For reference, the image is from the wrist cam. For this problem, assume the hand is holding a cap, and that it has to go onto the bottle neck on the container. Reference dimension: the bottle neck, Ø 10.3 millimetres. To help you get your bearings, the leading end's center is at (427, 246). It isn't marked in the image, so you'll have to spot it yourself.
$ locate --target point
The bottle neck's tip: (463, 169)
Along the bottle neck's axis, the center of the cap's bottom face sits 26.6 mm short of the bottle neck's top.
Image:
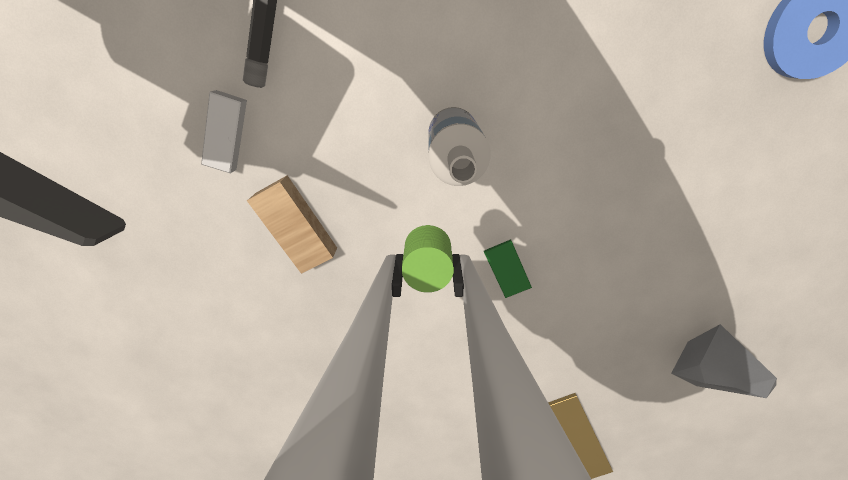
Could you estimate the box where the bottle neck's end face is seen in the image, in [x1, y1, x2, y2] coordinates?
[449, 155, 477, 183]

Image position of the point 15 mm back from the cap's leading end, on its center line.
(427, 268)

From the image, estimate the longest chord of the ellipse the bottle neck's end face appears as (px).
28 px

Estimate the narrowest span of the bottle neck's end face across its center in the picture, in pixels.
27 px

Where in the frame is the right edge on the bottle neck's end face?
(477, 168)

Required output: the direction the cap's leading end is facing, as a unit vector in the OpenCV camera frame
[0.01, -0.44, 0.90]

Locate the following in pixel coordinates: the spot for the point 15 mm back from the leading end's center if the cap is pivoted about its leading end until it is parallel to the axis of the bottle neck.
(427, 267)

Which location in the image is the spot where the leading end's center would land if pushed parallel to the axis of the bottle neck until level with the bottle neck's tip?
(427, 216)

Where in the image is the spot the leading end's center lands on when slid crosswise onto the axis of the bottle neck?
(469, 192)

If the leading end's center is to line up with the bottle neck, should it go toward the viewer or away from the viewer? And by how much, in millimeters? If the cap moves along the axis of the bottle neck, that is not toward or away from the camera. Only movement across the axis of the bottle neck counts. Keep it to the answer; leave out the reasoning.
toward, 17 mm

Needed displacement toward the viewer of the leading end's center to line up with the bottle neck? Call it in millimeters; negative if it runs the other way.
17

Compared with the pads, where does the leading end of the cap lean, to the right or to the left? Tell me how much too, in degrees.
0°
